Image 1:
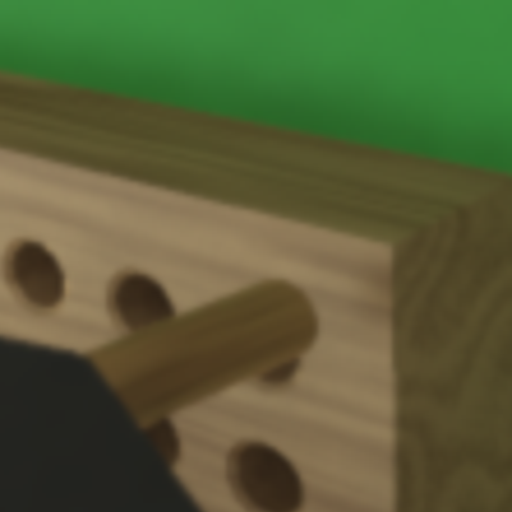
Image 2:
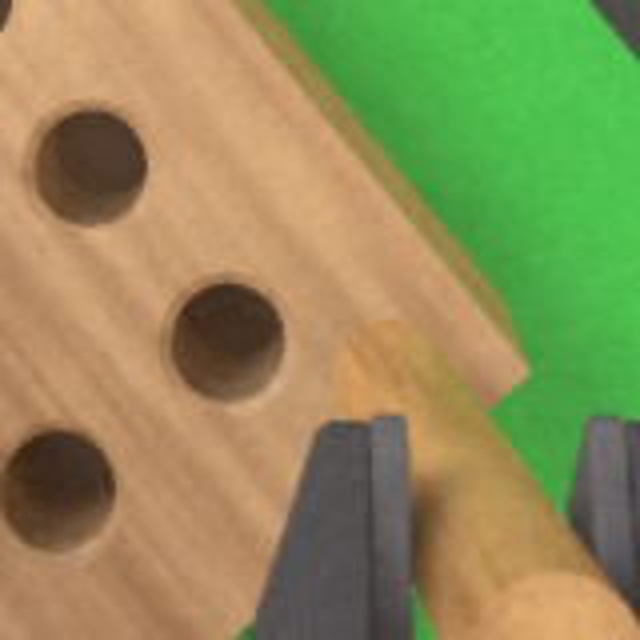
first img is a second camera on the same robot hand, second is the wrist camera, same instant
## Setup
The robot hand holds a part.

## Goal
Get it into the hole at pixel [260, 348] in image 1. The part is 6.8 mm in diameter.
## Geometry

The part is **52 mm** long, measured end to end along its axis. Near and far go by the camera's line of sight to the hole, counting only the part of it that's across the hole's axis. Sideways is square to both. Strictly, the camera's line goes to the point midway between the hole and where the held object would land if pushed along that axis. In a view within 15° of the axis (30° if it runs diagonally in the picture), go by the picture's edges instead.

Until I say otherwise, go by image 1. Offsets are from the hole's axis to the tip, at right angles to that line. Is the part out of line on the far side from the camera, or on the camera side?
On the camera side, 9.6 mm.
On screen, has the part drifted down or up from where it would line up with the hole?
Up
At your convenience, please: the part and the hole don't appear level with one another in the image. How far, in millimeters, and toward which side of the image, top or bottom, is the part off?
Toward the top, 1.4 mm
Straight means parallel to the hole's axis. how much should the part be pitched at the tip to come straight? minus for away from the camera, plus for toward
+4°
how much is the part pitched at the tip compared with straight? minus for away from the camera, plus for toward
-4°
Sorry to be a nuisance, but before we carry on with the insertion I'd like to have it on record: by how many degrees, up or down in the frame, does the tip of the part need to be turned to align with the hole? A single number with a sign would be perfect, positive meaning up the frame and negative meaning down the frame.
+3°
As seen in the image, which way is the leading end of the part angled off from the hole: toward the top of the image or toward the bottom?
bottom
